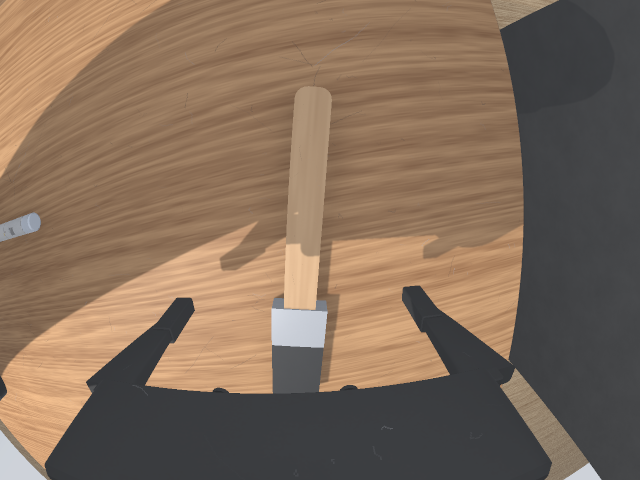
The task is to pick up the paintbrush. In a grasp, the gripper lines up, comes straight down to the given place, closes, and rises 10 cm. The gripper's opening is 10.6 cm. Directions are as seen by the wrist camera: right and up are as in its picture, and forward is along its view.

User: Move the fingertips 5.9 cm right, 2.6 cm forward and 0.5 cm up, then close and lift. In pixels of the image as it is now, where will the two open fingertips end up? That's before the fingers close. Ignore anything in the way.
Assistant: [310, 289] and [478, 274]

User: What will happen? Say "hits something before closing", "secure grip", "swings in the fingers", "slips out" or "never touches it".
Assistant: hits something before closing

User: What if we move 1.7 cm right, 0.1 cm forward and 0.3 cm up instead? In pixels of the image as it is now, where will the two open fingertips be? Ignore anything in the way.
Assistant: [224, 299] and [432, 286]

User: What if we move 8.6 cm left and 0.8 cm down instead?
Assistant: [79, 305] and [230, 309]

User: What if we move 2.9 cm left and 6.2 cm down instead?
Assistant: [162, 401] and [343, 405]

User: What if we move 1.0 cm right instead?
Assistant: [211, 305] and [420, 293]

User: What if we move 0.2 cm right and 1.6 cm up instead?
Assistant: [195, 274] and [406, 262]
